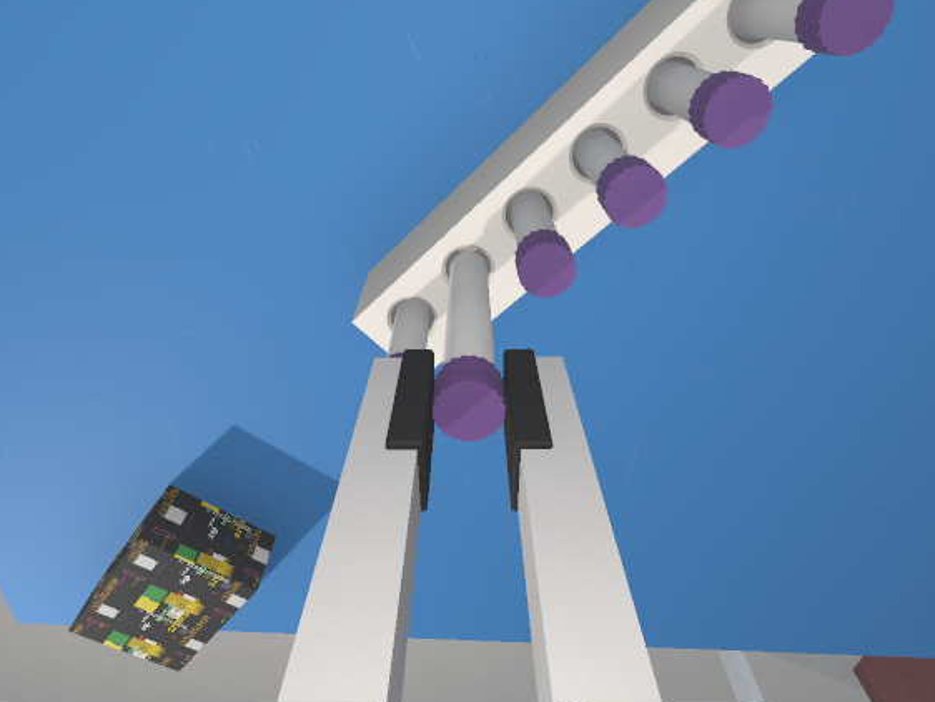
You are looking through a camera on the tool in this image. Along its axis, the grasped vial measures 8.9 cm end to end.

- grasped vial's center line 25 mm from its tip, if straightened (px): (469, 299)
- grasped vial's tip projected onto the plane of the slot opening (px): (468, 260)
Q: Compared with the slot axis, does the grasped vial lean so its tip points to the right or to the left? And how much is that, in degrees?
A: 0°
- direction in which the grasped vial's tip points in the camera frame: [-0.01, -0.52, 0.85]
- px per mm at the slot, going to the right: 2.8
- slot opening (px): (468, 270)
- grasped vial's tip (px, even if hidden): (468, 268)
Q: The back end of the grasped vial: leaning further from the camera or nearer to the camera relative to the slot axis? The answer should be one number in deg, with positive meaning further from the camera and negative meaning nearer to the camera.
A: -2
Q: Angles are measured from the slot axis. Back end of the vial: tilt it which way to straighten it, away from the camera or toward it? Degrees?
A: Away from the camera, 2°
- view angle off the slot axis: 22°
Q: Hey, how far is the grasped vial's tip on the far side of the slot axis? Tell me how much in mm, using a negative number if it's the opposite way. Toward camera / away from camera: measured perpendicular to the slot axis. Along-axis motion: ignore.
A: -3.5
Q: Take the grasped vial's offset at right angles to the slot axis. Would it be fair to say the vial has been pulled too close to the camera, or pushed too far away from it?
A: pulled
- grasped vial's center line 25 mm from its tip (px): (468, 296)
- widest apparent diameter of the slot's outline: 46 px
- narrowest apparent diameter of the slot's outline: 43 px
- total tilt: 2°
